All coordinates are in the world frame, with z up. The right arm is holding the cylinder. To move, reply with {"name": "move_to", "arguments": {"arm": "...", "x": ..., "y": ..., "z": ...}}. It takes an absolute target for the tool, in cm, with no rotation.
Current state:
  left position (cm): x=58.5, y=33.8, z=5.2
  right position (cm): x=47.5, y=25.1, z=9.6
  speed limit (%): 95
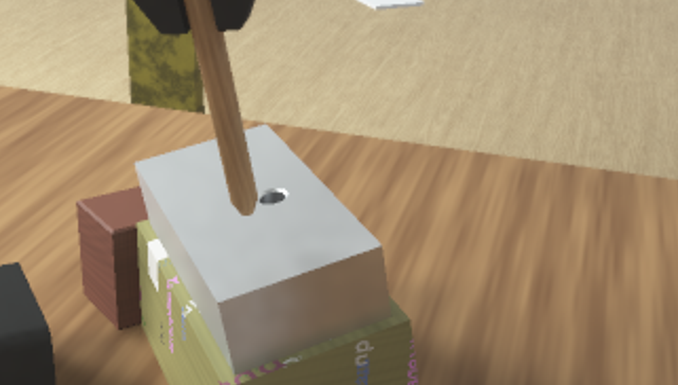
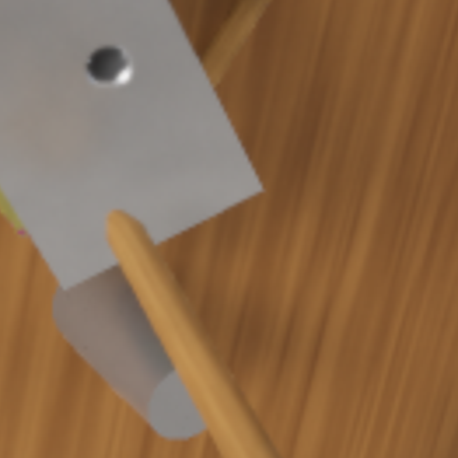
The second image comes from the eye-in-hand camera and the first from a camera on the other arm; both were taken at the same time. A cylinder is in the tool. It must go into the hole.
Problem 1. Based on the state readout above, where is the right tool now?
x=47.5, y=25.1, z=9.6
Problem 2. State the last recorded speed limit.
95%
